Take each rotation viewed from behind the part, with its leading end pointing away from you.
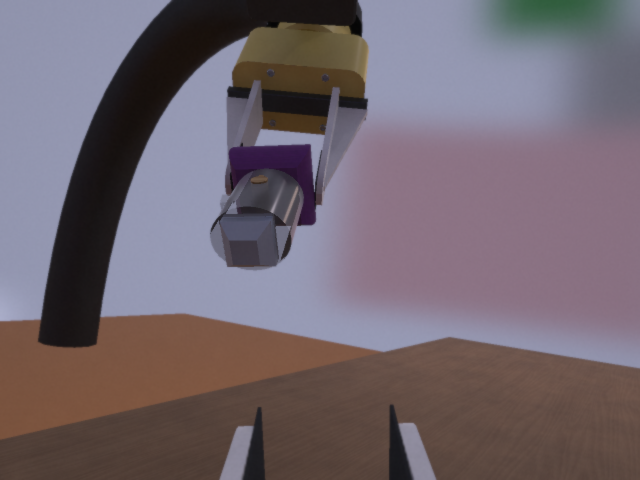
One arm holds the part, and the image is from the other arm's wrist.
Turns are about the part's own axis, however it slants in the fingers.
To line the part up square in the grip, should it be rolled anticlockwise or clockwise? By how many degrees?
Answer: Anticlockwise, 8 deg
